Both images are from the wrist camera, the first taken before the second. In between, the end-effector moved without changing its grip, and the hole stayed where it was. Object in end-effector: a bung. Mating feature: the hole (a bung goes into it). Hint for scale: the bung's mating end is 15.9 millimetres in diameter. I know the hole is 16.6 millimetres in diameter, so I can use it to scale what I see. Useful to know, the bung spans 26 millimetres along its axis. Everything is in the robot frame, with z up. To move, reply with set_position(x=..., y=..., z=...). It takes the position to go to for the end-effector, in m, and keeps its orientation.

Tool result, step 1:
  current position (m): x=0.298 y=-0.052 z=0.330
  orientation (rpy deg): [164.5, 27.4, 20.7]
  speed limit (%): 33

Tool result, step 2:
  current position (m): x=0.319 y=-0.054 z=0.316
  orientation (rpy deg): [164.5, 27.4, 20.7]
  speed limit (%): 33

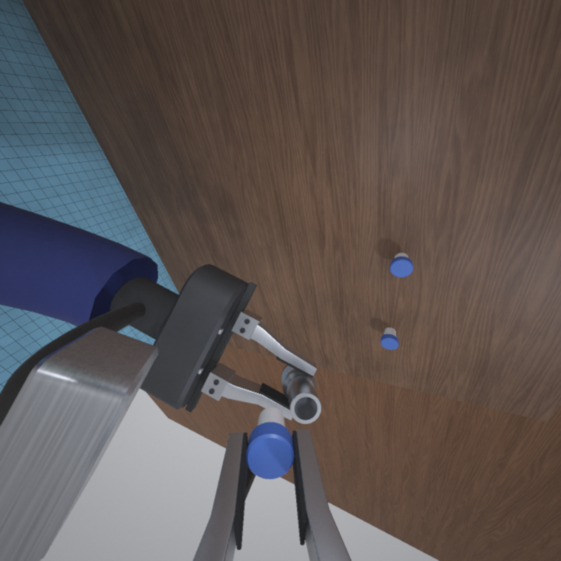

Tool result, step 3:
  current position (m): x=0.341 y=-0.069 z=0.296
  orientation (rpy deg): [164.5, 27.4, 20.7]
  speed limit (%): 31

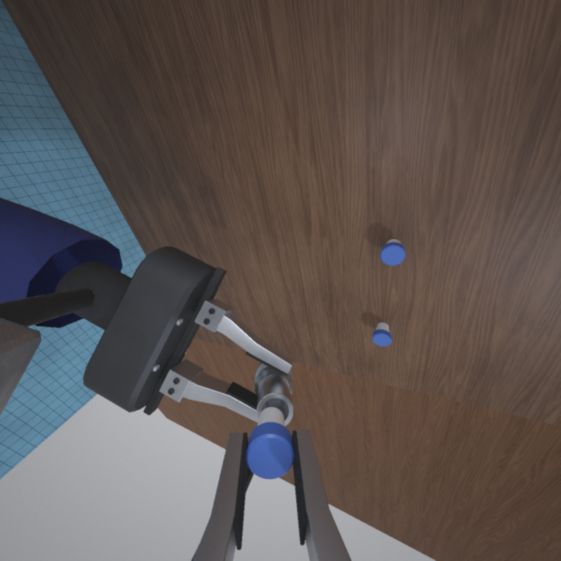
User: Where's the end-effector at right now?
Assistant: x=0.341 y=-0.069 z=0.296

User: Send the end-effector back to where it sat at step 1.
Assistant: set_position(x=0.298, y=-0.052, z=0.330)

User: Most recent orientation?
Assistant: [164.5, 27.4, 20.7]
